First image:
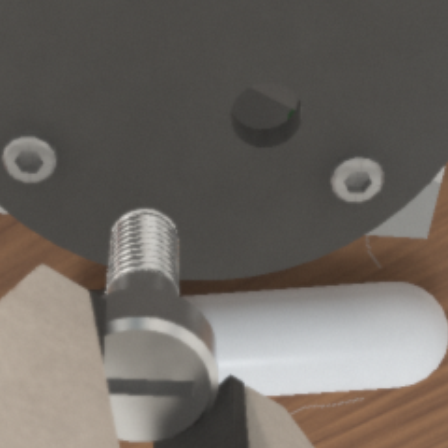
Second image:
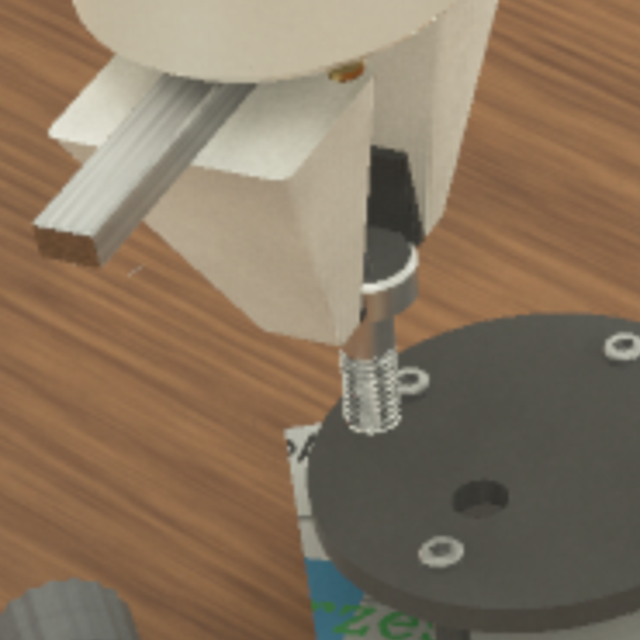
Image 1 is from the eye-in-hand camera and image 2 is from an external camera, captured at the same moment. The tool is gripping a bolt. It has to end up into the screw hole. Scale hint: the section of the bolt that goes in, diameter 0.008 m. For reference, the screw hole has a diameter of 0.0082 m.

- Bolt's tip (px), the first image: (144, 237)
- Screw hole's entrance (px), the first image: (266, 115)
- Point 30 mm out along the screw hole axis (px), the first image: (288, 267)
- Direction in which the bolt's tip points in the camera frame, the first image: [0.00, -0.58, 0.82]
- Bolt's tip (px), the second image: (372, 418)
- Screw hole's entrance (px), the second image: (480, 498)
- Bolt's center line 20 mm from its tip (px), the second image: (365, 305)
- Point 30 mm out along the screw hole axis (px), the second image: (458, 330)
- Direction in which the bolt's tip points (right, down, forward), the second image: [-0.01, 0.81, 0.59]
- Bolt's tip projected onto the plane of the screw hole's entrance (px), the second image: (378, 455)
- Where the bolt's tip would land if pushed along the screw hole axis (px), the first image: (145, 205)
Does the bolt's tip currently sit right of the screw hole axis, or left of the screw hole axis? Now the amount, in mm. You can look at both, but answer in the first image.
Left, 15 mm
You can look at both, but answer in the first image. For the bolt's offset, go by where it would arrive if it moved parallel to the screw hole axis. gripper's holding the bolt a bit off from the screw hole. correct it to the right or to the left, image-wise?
to the right
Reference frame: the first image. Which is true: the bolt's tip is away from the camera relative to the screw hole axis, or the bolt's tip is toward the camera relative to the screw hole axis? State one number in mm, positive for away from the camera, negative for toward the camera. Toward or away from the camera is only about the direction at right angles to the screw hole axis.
11
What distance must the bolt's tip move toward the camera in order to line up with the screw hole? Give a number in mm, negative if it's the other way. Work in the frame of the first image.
11
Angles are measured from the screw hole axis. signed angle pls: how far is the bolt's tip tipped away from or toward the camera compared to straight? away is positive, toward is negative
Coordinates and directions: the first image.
+3°
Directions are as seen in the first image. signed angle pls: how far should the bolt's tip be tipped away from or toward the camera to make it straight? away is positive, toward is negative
-3°
